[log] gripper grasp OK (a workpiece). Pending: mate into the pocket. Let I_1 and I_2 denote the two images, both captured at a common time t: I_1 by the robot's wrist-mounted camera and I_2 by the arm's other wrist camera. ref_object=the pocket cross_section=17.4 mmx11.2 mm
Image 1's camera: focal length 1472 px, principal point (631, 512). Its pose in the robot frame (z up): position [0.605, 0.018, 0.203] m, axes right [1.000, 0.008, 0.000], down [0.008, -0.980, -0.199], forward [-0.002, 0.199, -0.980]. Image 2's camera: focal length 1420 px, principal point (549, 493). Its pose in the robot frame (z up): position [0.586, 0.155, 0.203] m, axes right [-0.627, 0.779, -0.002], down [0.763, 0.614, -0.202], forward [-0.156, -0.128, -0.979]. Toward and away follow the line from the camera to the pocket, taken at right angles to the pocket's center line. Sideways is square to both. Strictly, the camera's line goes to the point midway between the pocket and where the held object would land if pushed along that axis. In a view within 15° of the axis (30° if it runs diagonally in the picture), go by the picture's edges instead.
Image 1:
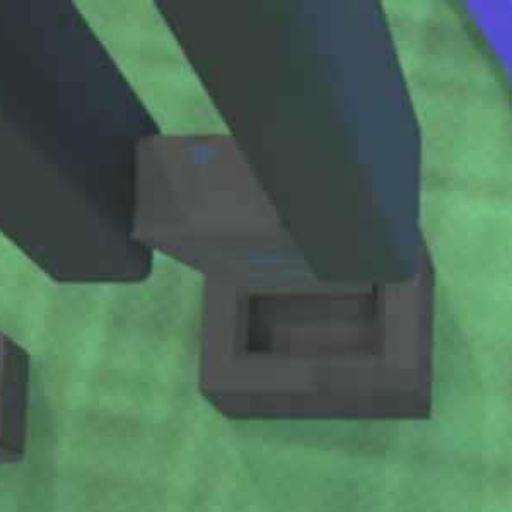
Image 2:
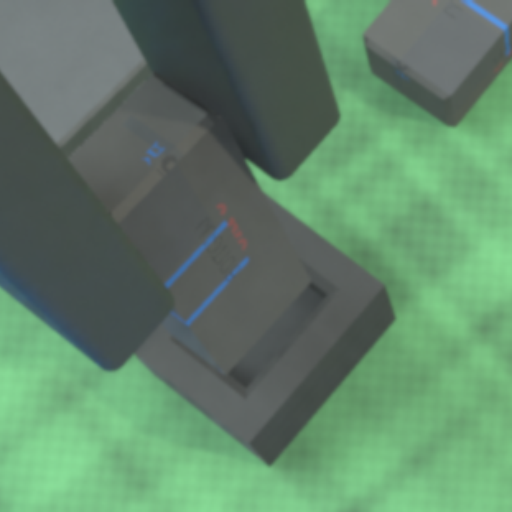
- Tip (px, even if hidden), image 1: (308, 253)
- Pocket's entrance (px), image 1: (310, 309)
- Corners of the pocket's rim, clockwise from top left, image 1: (247, 269), (376, 269), (373, 348), (243, 348)
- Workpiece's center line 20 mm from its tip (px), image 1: (259, 219)
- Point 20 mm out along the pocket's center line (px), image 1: (275, 253)
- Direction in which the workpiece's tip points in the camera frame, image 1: [0.06, 0.02, 1.00]
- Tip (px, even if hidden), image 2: (242, 310)
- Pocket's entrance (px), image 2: (254, 314)
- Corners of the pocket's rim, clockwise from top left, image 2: (265, 244), (326, 291), (244, 385), (183, 337)
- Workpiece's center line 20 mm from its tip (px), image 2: (189, 229)
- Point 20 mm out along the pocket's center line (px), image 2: (222, 261)
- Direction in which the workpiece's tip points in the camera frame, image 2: [0.11, 0.35, 0.93]
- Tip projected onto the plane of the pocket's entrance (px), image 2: (261, 339)
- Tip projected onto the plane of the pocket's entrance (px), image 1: (327, 287)

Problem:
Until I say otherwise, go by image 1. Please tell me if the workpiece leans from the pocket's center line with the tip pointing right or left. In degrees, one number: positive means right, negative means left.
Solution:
8

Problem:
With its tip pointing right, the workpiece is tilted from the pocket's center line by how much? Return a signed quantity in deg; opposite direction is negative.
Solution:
8

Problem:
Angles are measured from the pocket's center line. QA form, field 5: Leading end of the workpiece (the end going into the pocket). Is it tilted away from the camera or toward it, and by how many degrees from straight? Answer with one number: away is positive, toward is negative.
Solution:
7°

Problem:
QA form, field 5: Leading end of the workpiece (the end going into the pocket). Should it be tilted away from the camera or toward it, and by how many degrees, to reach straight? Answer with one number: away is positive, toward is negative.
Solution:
-7°

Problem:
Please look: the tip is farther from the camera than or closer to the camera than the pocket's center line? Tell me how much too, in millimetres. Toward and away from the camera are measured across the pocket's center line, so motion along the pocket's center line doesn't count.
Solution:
1 mm farther

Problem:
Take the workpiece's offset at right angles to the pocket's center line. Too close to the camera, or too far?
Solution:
Too far.

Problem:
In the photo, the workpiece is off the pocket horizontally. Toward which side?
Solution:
The right side

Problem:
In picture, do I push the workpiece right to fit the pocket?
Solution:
No

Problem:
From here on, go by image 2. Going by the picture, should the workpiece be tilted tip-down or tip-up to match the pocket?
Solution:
tip-up

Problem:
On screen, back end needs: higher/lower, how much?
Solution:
Lower, 9°
